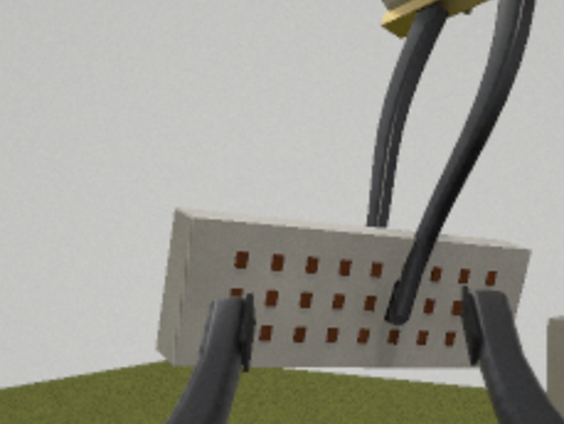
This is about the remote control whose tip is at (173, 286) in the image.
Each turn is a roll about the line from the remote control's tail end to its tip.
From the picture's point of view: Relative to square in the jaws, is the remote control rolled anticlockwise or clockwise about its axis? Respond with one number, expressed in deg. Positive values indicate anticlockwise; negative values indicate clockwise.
-17

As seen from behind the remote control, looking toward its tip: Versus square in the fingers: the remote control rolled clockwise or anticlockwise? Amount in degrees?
anticlockwise, 17°
